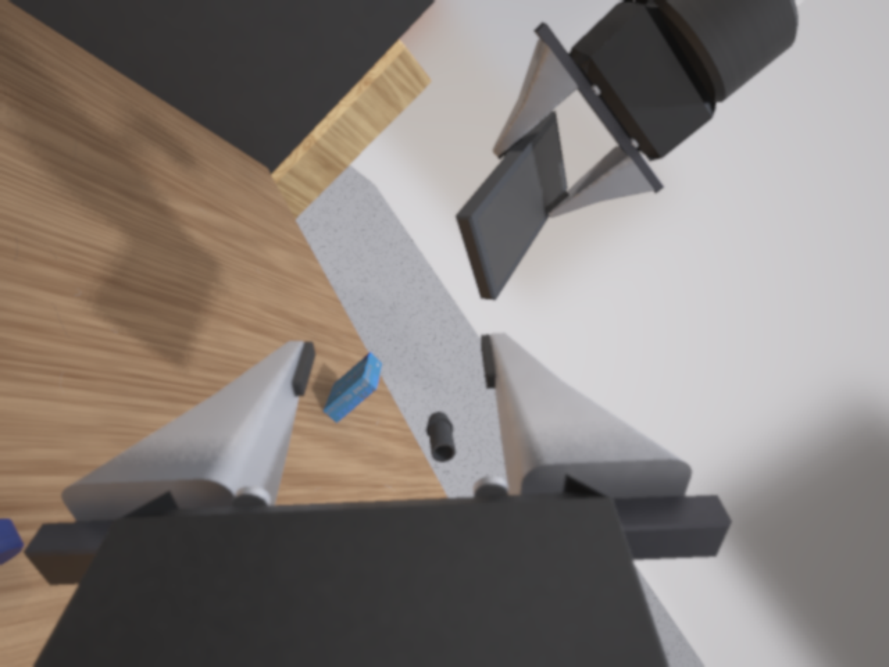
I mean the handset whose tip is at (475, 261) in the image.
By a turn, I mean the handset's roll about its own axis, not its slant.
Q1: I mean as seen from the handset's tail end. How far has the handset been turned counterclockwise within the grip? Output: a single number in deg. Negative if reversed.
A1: +25
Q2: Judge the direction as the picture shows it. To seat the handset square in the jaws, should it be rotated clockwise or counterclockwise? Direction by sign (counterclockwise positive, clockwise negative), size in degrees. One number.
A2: +25
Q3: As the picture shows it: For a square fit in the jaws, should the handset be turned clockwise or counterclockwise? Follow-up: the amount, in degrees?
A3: 25° counterclockwise
